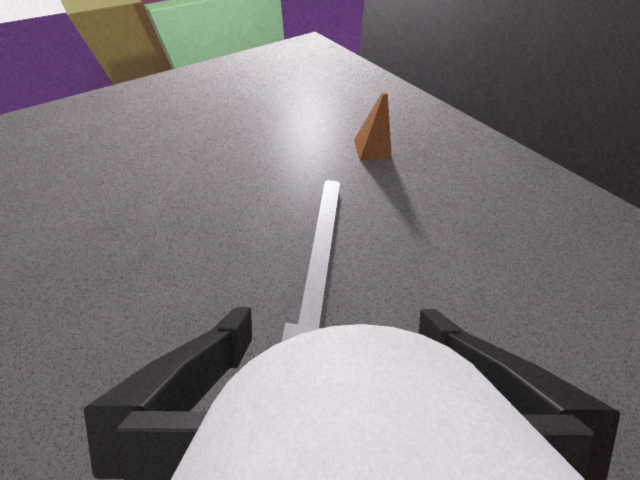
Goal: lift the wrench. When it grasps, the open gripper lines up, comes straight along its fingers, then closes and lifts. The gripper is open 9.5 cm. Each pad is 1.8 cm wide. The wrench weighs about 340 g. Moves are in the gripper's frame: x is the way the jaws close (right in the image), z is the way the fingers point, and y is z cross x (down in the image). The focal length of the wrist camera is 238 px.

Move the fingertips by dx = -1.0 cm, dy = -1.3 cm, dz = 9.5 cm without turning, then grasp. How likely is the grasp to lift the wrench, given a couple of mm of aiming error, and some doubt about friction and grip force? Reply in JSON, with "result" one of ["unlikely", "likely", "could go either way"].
{"result": "likely"}

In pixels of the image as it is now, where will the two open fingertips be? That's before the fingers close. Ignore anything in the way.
[269, 262] and [368, 263]

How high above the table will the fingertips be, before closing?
1.1 cm
